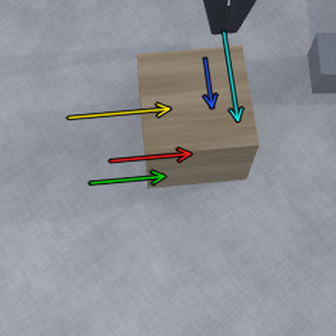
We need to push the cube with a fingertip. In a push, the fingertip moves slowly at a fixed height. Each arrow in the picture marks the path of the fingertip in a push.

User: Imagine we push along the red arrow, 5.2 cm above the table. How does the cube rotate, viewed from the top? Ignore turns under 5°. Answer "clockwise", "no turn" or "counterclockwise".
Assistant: counterclockwise
